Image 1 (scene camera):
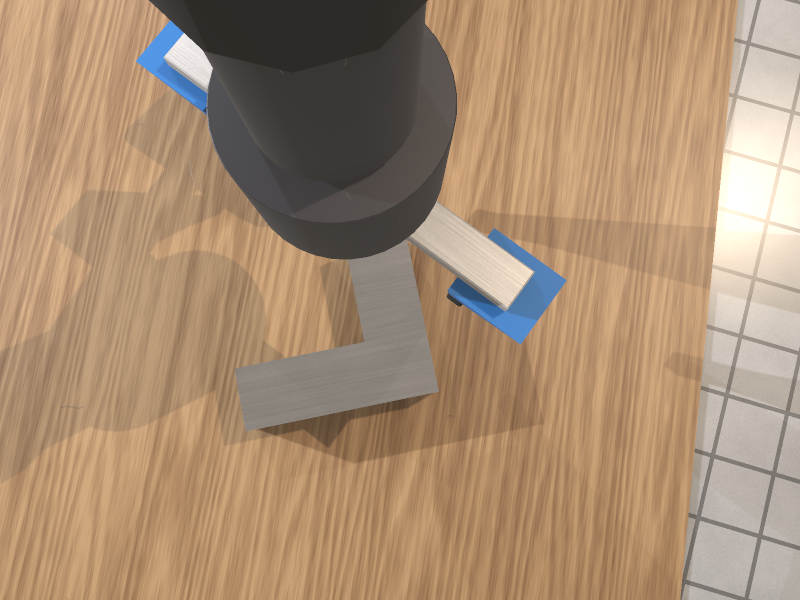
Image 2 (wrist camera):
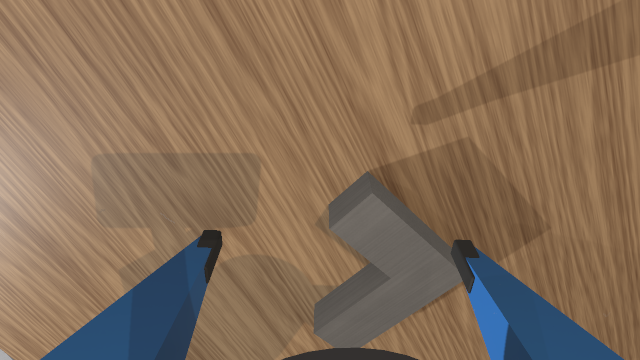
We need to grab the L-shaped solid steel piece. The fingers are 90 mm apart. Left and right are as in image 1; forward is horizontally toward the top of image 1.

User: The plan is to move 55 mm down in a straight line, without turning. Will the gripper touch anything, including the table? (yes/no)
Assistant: yes
